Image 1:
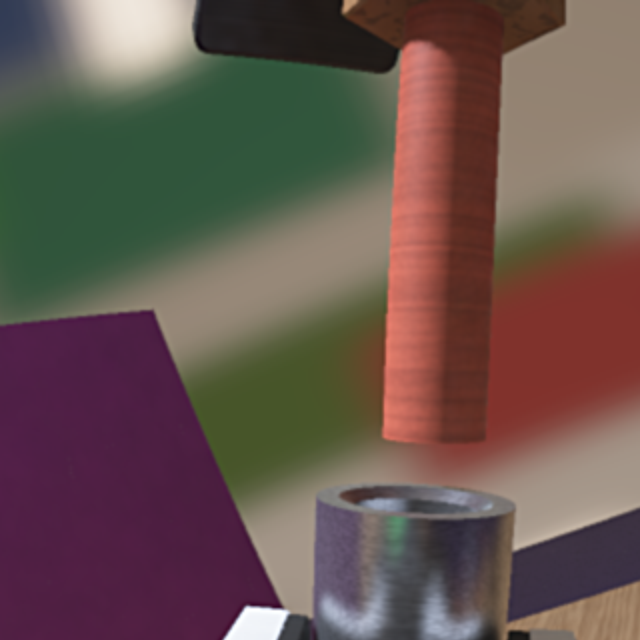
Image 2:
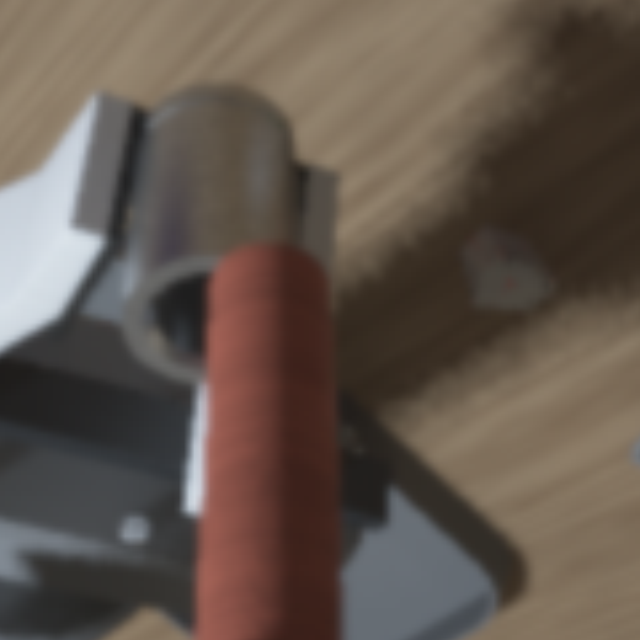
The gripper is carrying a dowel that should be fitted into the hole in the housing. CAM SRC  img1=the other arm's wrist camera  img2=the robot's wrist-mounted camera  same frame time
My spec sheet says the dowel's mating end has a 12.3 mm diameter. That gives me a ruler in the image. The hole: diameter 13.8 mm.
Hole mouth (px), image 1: [416, 498]
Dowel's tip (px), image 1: [434, 438]
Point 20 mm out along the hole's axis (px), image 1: [428, 306]
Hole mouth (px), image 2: [214, 323]
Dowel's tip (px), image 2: [270, 286]
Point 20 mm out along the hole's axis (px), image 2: [213, 462]
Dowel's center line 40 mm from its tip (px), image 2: [270, 621]
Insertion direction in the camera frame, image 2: [-0.02, -0.85, 0.53]
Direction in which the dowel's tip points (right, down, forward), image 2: [0.00, -0.85, 0.53]
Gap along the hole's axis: 5.3 mm
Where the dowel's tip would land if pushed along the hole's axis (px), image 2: [269, 252]
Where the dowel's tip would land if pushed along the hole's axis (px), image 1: [431, 482]

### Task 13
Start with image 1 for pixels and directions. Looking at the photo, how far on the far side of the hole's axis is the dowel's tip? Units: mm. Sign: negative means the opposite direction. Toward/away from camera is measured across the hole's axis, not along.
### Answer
+12.3

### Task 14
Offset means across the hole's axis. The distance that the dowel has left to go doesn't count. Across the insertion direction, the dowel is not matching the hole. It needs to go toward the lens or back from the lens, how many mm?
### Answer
Toward the lens, 12.3 mm.

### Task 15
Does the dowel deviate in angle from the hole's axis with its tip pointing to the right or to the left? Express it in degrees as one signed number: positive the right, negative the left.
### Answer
+2
